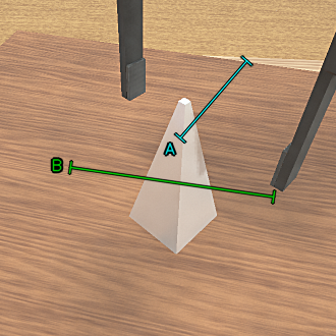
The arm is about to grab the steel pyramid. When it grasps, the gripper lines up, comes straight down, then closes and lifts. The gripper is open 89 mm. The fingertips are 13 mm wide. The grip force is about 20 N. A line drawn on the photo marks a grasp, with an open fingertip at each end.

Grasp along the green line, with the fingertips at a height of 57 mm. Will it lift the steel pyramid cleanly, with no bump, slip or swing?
No
